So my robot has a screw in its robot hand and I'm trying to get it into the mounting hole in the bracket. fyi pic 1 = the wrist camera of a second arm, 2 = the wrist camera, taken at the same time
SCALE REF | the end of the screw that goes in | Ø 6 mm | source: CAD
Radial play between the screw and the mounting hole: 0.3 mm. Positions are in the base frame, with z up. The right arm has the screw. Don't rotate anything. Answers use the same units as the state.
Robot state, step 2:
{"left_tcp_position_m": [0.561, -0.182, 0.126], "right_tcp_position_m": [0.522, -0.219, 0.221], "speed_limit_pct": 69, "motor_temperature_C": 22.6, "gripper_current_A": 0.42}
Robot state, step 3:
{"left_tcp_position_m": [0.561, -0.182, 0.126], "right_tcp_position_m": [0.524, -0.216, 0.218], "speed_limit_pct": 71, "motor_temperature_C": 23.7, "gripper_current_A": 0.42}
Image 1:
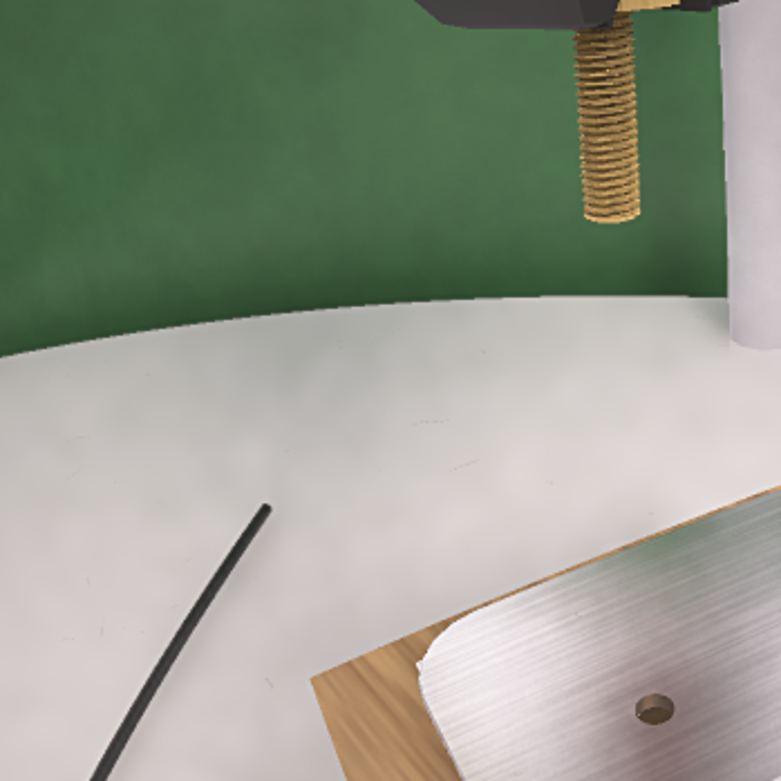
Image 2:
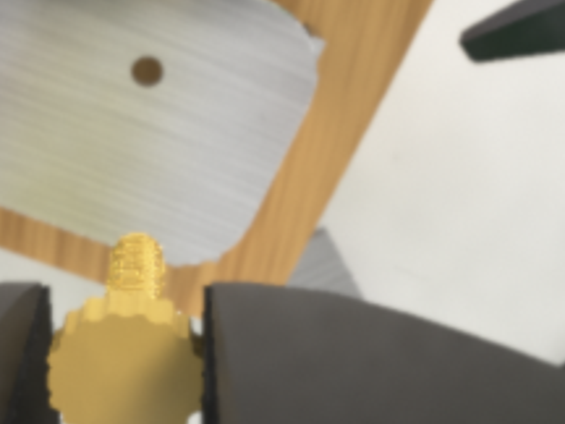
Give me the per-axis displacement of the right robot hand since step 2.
[0.002, 0.003, -0.003]

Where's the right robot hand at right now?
[0.524, -0.216, 0.218]

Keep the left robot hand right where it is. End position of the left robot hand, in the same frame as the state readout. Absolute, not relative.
[0.561, -0.182, 0.126]

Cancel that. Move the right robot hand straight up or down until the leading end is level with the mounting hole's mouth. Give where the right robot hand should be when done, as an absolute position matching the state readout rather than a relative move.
[0.524, -0.216, 0.137]
